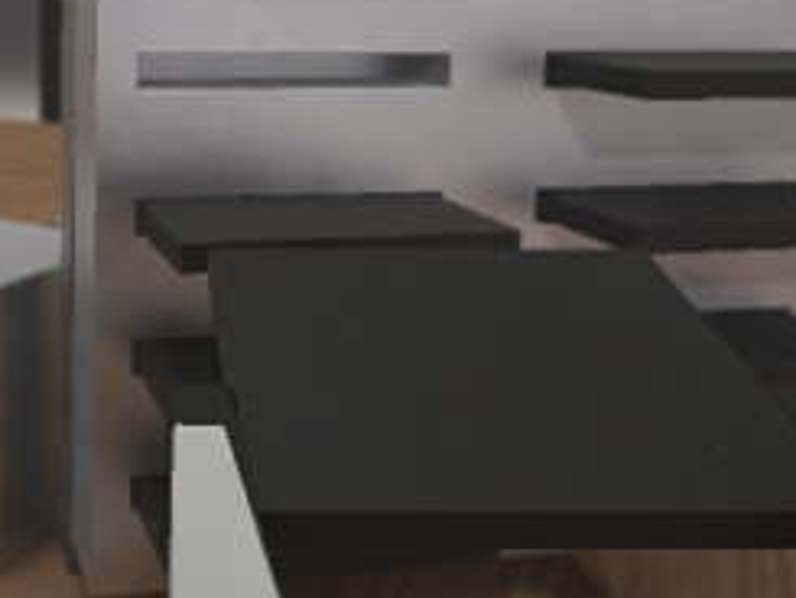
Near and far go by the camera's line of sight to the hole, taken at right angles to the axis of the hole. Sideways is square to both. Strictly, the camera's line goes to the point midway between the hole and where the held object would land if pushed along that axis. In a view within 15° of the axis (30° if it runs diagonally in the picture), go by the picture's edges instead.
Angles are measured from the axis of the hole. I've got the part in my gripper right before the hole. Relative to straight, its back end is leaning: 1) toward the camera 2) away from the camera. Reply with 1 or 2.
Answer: 1
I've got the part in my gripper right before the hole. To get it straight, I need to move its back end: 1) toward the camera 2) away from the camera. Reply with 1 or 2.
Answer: 2
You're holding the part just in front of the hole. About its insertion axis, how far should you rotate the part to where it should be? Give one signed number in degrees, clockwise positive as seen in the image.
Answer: +2°
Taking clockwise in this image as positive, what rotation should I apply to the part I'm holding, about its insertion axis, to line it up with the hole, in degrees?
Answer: +2°
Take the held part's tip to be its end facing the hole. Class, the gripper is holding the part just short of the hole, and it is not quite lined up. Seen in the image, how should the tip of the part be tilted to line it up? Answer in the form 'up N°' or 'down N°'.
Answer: down 20°
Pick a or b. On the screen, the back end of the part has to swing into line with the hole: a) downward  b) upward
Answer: b
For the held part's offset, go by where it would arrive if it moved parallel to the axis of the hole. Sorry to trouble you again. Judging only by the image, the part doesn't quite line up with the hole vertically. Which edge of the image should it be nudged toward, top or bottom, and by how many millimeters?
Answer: Top, 18.7 mm
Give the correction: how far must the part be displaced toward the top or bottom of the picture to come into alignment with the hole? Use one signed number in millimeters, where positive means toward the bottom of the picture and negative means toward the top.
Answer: -18.7 mm
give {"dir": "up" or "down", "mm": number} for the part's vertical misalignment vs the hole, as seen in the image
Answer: {"dir": "down", "mm": 18.7}
